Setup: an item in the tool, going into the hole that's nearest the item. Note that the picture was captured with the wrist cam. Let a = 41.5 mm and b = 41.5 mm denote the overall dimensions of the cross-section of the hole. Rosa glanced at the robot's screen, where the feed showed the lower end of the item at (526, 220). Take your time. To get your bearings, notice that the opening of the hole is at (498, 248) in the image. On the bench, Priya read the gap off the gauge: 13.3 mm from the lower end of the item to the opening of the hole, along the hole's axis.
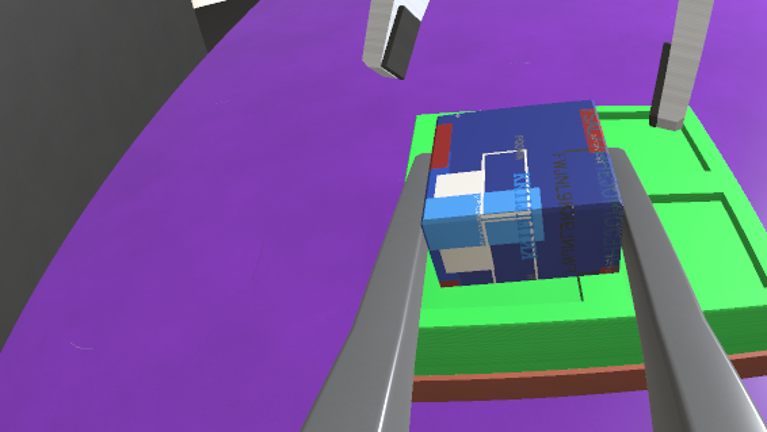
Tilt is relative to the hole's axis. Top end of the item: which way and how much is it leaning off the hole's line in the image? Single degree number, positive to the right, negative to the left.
-5.0°
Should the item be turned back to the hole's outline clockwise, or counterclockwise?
counterclockwise
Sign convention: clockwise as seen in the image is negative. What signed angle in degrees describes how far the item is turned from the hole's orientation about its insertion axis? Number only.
-2.0
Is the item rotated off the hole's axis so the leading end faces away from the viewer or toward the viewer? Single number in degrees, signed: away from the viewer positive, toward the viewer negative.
2.7
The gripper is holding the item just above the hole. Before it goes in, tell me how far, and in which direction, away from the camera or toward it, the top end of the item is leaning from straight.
2.7 degrees, toward the camera
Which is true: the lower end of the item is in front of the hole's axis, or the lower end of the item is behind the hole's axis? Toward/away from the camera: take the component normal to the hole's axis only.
In front
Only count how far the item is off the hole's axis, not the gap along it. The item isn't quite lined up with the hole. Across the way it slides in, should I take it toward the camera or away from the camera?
away
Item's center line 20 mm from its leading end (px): (518, 157)
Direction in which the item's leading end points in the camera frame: [0.16, 0.68, 0.71]
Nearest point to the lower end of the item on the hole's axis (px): (496, 211)
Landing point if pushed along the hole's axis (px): (526, 257)
